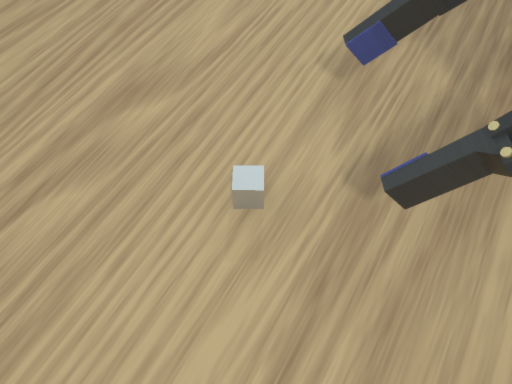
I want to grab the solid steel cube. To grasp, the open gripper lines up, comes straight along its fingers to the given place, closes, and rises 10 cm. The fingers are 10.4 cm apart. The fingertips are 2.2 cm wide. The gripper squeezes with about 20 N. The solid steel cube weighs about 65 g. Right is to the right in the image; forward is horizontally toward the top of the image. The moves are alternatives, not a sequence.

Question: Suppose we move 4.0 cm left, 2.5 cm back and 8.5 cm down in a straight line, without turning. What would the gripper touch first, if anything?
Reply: The table

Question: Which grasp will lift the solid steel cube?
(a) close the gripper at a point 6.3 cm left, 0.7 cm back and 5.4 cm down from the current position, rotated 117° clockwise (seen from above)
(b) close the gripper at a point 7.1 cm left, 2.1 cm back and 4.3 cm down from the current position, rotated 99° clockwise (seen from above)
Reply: (a)

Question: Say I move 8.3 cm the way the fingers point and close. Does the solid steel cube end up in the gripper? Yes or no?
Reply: Yes
